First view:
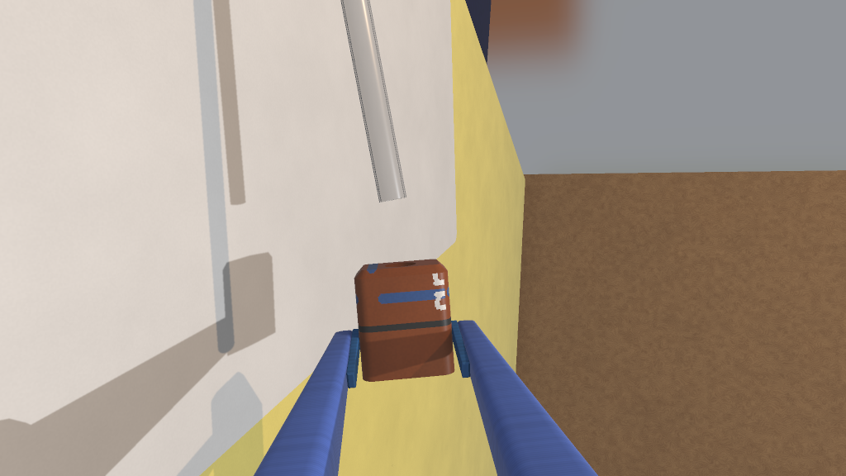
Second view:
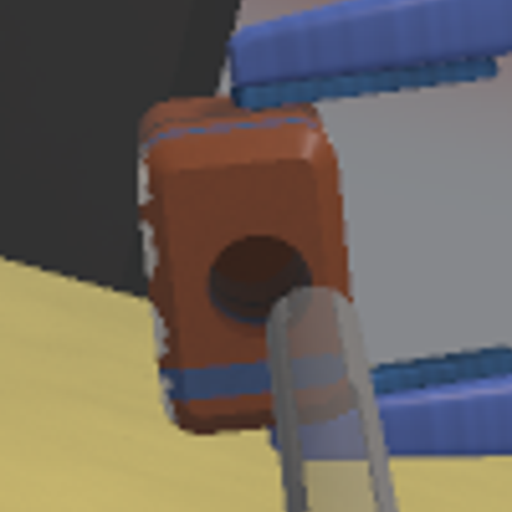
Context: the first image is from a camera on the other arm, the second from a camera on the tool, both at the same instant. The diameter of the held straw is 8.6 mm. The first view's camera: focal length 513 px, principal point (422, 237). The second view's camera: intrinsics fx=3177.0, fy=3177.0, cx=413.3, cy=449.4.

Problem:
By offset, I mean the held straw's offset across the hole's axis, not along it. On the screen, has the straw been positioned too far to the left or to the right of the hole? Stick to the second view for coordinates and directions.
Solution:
It has been positioned too far to the right.
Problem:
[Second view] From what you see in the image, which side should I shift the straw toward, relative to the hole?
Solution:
The left
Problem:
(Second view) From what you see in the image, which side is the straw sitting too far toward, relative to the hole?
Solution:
The right
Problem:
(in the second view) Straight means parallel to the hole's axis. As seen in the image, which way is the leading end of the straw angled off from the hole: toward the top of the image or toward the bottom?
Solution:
top
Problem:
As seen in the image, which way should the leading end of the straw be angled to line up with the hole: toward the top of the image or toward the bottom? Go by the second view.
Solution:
bottom
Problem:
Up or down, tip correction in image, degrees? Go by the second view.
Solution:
Down 6°
